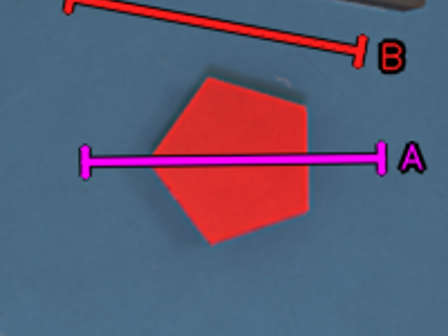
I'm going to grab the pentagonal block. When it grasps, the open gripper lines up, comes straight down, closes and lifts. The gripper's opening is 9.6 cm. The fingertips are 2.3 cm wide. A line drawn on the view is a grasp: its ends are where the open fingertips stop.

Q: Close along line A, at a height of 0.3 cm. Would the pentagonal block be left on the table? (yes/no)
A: no
